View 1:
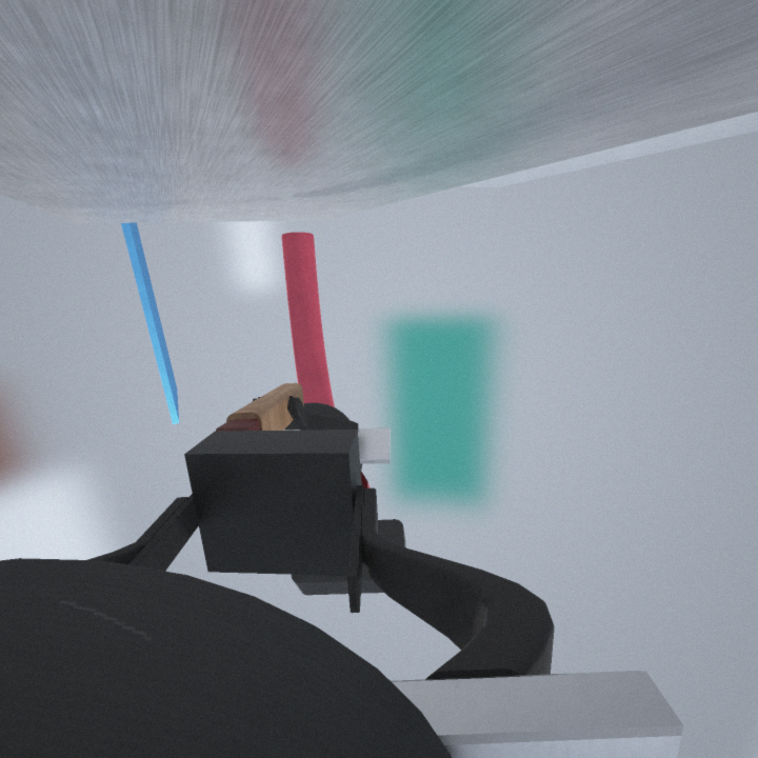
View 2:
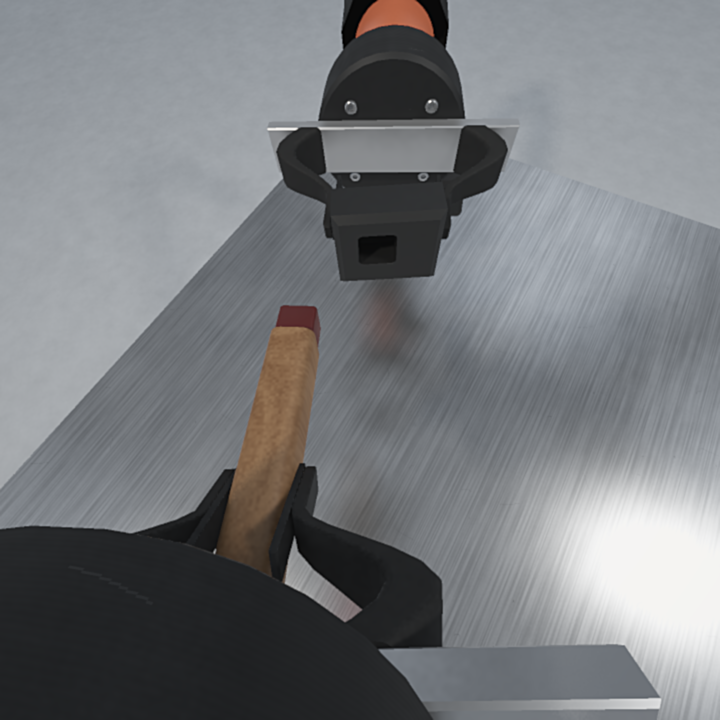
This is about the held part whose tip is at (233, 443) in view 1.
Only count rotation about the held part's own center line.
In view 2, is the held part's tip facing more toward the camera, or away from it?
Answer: away
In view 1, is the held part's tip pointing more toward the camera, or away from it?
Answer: toward
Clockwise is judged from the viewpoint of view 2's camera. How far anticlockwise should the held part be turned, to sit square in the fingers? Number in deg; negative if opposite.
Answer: +1
